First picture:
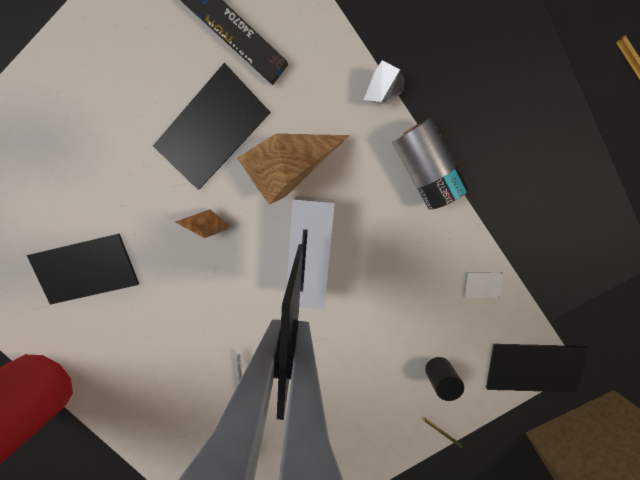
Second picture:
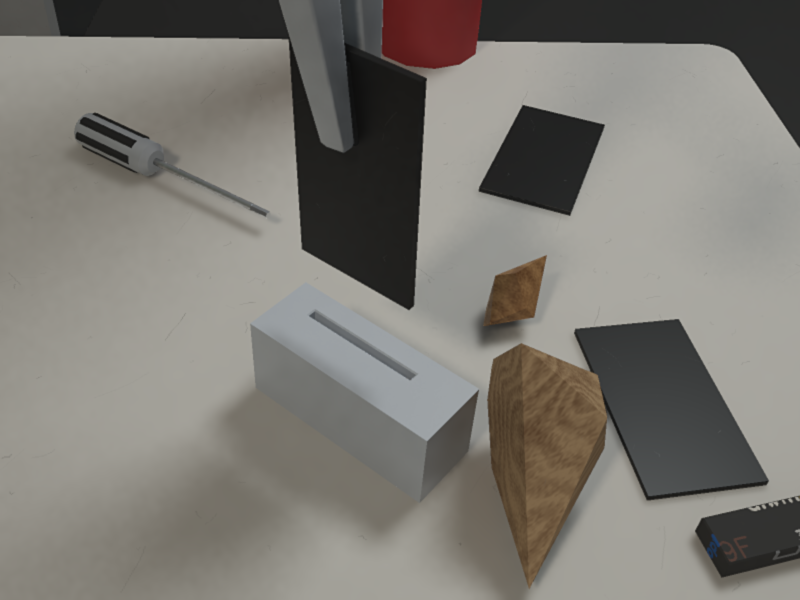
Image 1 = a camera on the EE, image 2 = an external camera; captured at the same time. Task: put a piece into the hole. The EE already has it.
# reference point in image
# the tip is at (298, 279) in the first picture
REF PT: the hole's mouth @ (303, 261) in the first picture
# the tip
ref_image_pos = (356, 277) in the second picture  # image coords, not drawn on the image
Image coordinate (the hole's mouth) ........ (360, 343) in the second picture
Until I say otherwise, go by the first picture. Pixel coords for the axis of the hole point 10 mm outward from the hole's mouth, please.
(302, 265)
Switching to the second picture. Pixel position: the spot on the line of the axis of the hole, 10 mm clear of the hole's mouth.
(361, 325)
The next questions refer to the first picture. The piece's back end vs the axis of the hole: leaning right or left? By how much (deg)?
right, 1°
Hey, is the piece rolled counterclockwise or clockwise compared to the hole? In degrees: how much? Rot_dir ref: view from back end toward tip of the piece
counterclockwise, 1°
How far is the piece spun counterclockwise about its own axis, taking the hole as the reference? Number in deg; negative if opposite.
1
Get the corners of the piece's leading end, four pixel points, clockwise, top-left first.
(298, 243), (303, 244), (298, 313), (294, 313)
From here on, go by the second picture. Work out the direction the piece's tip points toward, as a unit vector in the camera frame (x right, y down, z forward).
[-0.03, 0.71, 0.70]
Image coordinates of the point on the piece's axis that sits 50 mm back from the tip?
(355, 161)
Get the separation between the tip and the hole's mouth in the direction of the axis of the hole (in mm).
31.7 mm
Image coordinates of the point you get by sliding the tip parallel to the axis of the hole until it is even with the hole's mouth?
(354, 339)
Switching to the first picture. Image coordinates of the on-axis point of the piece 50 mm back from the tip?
(292, 315)
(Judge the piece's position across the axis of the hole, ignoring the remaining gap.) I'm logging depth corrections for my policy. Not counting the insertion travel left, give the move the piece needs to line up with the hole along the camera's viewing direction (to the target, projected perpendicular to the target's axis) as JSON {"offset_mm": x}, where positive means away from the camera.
{"offset_mm": -3.3}
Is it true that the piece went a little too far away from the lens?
Yes
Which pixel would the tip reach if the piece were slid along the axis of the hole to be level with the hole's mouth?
(302, 265)
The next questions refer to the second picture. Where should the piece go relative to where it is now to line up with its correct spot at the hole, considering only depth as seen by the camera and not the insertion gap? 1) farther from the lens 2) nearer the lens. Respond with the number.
2
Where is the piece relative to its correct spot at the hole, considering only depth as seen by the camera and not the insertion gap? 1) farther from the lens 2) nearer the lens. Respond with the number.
1
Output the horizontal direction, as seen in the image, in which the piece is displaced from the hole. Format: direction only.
left
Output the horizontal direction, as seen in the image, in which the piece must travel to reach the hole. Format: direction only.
right
